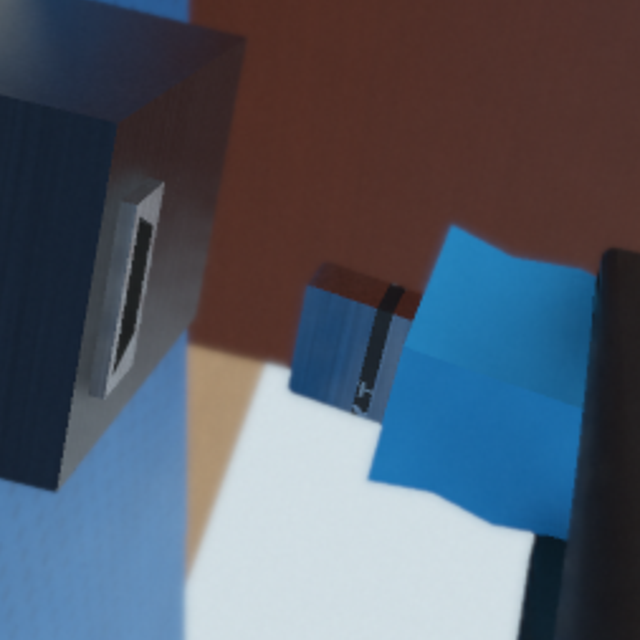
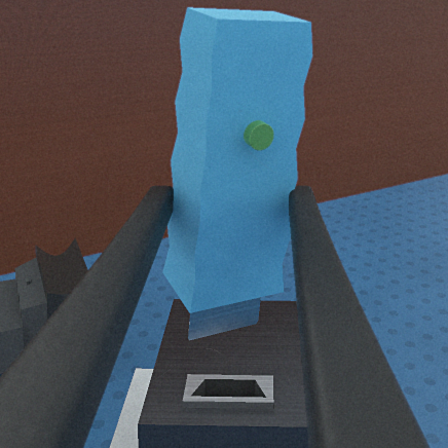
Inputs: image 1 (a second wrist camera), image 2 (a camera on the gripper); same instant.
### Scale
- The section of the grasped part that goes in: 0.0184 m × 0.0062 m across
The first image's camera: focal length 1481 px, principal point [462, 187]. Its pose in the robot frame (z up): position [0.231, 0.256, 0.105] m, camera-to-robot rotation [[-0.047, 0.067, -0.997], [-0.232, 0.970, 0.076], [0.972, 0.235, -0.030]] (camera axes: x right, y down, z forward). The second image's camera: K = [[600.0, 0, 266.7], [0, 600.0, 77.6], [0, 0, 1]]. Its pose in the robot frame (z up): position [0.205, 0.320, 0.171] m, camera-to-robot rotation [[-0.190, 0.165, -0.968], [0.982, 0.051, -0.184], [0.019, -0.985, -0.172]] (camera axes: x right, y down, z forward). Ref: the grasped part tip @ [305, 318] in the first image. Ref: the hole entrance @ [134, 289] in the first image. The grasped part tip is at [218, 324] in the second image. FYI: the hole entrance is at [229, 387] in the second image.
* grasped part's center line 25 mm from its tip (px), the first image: [528, 396]
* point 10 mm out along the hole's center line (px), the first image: [223, 311]
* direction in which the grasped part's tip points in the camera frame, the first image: [-0.94, -0.32, 0.05]
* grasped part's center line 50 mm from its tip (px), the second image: [237, 128]
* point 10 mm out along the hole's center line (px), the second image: [229, 352]
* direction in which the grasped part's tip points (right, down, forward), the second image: [-0.10, 0.97, 0.21]
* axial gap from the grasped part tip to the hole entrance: 19.3 mm
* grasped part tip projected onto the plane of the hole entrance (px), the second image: [218, 395]
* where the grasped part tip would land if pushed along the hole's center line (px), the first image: [130, 275]

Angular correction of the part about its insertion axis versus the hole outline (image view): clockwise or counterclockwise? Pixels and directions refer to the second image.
clockwise

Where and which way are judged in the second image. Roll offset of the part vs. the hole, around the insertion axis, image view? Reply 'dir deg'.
ccw 29

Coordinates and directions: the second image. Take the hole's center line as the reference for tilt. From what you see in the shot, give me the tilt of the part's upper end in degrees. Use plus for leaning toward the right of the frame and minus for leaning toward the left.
5°

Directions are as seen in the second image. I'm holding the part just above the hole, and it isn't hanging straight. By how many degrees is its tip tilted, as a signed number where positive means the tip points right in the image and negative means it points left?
-5°

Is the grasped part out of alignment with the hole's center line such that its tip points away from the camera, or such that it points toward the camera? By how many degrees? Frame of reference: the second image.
away, 3°

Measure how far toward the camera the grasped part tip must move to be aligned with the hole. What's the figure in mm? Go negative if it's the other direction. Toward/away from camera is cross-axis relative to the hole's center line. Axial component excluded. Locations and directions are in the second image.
-2.8

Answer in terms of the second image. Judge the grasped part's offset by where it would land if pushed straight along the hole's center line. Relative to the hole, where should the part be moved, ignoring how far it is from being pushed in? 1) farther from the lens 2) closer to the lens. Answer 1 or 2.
1
